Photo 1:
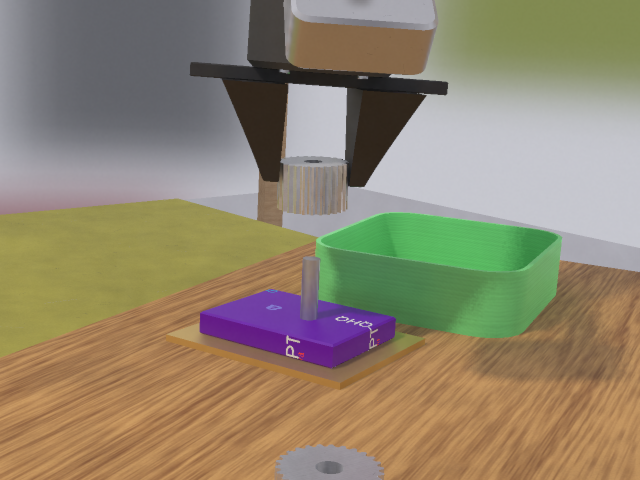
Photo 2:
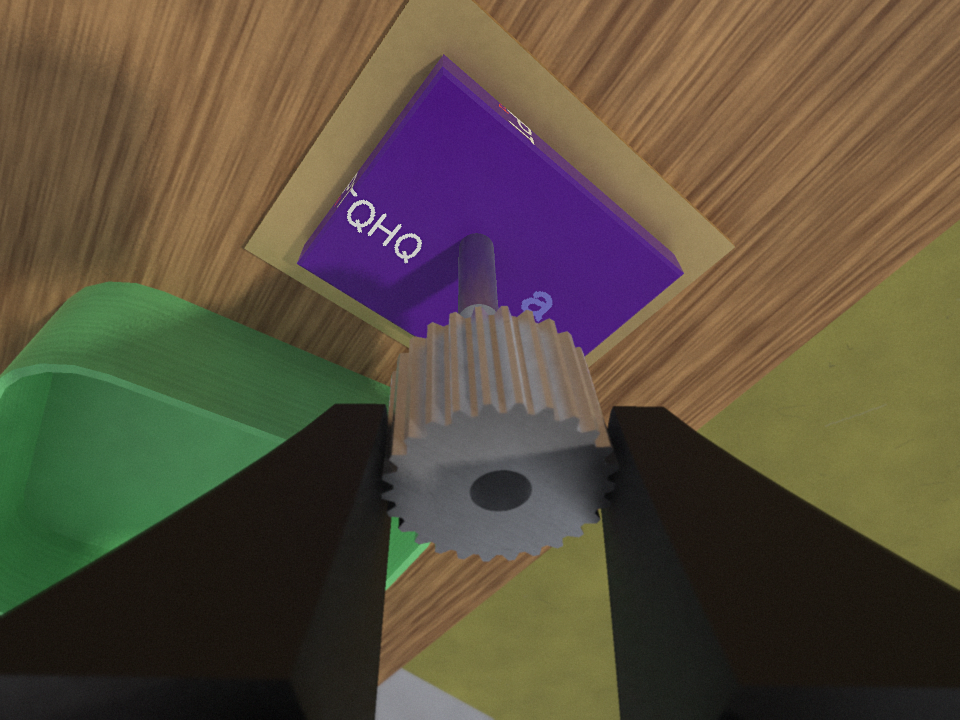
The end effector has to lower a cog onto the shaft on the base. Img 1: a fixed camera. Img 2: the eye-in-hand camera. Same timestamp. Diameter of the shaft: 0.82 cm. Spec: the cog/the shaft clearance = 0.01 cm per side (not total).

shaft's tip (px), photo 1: (311, 258)
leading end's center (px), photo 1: (312, 207)
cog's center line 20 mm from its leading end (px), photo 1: (313, 164)
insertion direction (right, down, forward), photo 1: [-0.05, 0.98, 0.21]
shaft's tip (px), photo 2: (478, 321)
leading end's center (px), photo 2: (490, 388)
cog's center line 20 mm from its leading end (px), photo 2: (500, 483)
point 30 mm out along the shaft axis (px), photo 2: (482, 430)
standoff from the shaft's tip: 0.0248 m
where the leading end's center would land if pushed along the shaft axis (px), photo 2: (486, 302)
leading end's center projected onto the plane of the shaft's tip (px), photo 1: (309, 260)
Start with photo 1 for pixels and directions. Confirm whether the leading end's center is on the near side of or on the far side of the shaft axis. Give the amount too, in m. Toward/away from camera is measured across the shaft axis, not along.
near side, 0.0045 m
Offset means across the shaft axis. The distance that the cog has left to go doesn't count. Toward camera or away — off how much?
4.5 mm toward the camera.
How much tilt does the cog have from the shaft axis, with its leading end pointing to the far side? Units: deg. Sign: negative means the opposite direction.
2
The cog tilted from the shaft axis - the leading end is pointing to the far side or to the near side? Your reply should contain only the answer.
far side
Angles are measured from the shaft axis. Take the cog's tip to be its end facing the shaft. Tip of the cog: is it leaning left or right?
Right.
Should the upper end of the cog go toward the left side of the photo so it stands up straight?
No
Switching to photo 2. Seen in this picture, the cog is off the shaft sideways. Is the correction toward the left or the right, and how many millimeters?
Toward the left, 1.6 mm
